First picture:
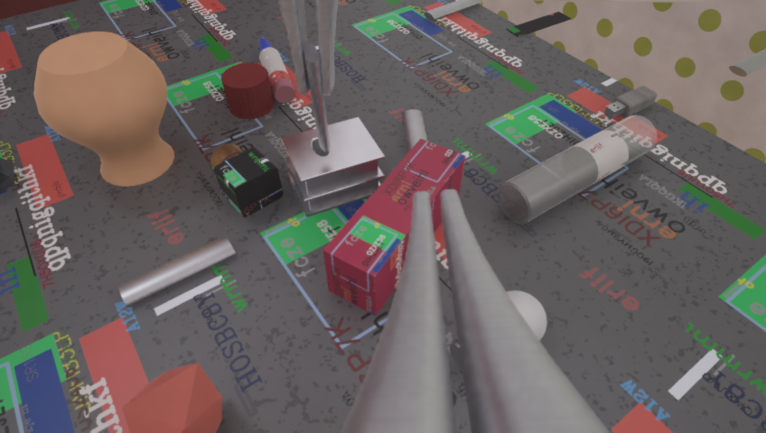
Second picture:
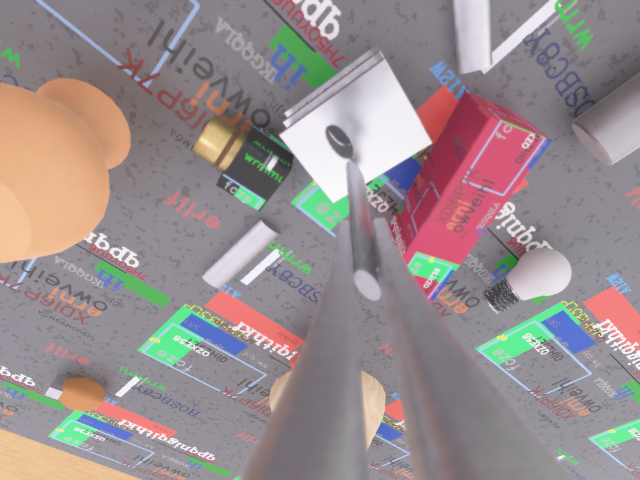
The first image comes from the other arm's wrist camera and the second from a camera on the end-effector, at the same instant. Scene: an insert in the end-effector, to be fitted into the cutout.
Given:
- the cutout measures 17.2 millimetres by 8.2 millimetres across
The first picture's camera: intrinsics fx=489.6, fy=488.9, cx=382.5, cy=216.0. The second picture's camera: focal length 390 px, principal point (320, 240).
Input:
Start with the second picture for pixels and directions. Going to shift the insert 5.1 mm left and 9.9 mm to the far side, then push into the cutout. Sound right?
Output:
Not yet. That move goes the wrong way. Tilt the insert's back end 7° to the near side, pivoting on its tip. Twist it 9° counterclockwise, as seen from its back end. Move the insert 5.1 mm left and 9.9 mm to the near side. Then guide it straight in.

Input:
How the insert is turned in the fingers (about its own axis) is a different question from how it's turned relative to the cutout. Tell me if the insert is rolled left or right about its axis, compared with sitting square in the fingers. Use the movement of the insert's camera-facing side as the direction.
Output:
left

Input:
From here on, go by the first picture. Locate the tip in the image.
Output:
(324, 142)

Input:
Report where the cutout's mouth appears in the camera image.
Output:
(320, 146)

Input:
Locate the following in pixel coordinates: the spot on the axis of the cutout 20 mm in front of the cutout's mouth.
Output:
(316, 119)

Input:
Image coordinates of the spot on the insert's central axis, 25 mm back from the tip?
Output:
(319, 109)

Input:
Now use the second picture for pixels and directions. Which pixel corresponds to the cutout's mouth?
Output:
(340, 143)

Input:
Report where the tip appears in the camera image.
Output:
(355, 175)

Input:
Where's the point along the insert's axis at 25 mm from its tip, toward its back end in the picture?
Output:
(359, 213)

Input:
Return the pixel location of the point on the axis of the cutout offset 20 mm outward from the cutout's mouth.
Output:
(341, 163)

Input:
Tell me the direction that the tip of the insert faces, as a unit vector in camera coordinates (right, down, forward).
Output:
[0.01, -0.67, 0.74]

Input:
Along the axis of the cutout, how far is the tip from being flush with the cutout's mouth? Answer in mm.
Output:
12.1 mm

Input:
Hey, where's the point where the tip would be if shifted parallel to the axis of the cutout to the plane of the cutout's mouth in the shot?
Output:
(353, 163)

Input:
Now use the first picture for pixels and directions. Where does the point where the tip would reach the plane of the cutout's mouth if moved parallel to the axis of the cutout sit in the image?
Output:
(326, 158)

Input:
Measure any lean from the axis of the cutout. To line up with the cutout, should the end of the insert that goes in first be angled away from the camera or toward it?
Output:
toward

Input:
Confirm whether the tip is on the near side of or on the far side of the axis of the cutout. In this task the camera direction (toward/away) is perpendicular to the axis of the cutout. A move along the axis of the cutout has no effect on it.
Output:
near side
